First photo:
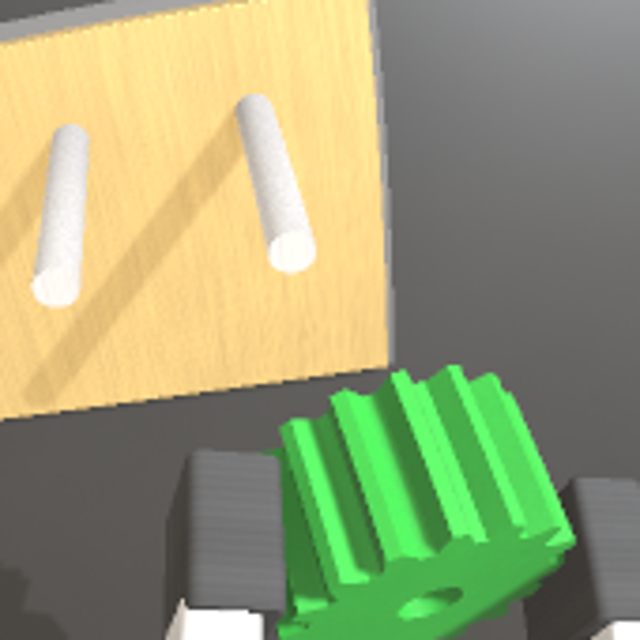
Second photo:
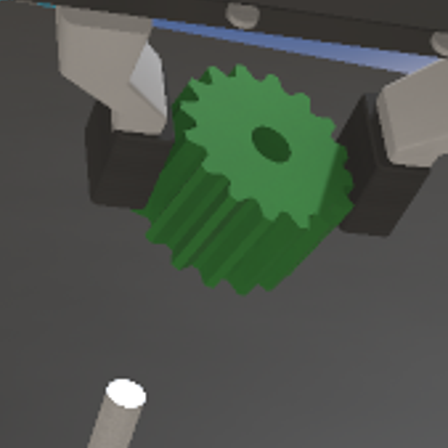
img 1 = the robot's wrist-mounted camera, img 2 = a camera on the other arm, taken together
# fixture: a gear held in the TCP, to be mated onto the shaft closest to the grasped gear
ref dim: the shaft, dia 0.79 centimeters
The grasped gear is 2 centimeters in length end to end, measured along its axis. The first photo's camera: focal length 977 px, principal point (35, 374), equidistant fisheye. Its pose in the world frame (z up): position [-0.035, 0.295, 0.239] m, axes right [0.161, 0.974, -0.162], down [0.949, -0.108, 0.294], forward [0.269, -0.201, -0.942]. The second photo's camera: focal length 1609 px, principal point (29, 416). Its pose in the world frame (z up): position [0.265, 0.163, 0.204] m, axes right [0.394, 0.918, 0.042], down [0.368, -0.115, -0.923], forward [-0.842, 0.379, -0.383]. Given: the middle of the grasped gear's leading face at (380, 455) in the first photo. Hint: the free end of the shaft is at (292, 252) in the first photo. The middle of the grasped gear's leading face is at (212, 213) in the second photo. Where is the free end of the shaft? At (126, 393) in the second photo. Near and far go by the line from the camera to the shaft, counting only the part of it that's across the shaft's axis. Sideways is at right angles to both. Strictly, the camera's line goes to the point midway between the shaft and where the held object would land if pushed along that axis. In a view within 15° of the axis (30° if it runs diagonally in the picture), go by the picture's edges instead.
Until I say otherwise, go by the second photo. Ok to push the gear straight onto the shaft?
Not yet. Tilt the gear's tail end 16° to the left and 7° further from the camera, pivoting on its leading end. Move the gear 4.4 mm to the left and 2.6 mm nearer to the camera. Then guide it straight on.
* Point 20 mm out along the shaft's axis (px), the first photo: (311, 328)
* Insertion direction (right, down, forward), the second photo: [-0.20, 0.71, 0.68]
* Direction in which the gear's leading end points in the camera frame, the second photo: [-0.42, 0.50, 0.75]
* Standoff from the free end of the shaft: 46.4 mm
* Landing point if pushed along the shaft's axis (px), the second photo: (149, 392)
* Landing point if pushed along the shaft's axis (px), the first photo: (323, 251)
